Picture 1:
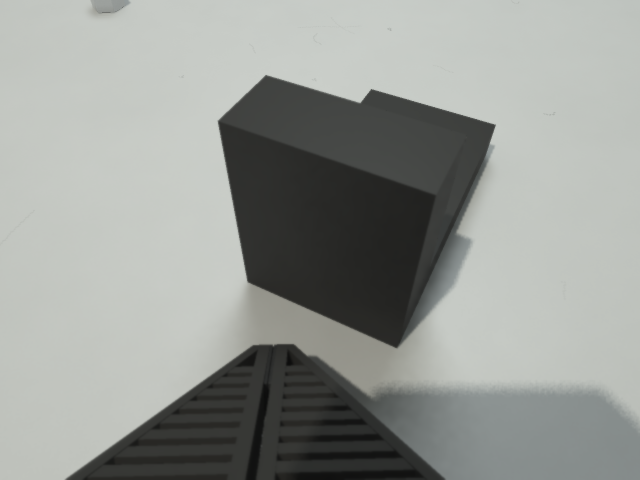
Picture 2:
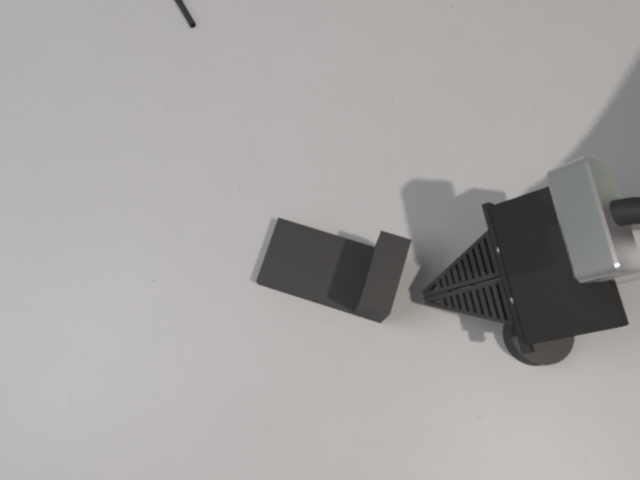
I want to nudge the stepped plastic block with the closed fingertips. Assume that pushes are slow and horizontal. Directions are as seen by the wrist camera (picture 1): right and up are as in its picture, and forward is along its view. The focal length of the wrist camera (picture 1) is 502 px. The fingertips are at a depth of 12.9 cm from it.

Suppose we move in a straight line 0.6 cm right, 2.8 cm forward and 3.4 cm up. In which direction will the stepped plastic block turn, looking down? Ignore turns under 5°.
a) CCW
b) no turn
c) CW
c

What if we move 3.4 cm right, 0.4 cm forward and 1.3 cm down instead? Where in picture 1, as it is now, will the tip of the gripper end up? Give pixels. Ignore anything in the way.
(404, 404)

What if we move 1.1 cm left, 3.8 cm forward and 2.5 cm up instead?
(252, 256)

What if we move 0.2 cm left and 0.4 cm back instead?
(262, 362)
